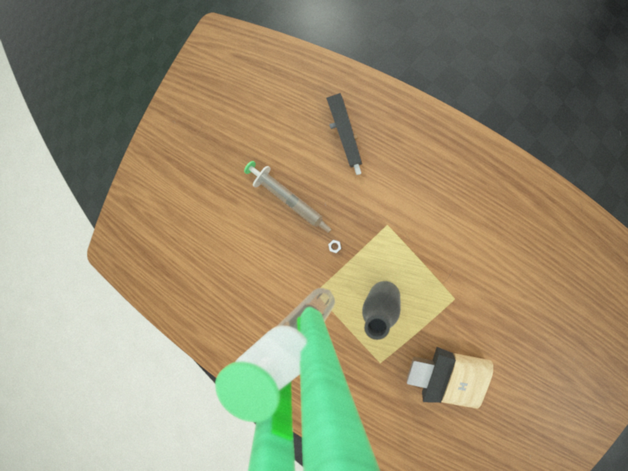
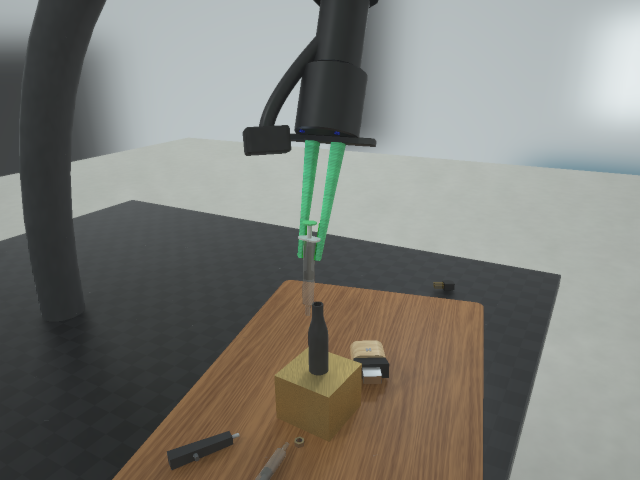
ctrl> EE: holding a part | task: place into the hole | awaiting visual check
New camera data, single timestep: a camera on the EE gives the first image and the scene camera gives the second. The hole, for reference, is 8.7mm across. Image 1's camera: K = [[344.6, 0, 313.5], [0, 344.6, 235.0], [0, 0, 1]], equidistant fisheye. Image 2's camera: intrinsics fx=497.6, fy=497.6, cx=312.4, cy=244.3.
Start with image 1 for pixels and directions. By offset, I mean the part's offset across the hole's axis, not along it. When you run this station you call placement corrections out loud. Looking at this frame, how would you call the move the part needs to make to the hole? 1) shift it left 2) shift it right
2
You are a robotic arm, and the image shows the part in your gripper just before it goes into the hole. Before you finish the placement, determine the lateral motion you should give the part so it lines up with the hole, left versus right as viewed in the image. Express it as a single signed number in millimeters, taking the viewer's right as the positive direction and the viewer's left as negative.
+22.9 mm
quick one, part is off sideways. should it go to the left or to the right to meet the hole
to the right
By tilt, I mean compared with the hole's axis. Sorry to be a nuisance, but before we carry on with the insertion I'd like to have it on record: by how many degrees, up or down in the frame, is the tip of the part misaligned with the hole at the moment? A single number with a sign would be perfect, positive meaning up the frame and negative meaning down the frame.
+3°
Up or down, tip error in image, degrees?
Up 3°
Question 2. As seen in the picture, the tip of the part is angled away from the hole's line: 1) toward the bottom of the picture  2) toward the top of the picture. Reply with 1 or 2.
2
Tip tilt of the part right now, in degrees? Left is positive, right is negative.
+2°
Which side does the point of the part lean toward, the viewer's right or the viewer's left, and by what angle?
The viewer's left, 2°
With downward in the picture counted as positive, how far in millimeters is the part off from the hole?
-15.1 mm
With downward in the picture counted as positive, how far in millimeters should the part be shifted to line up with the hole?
+15.1 mm
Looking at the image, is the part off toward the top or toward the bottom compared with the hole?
It's off toward the top of the image.
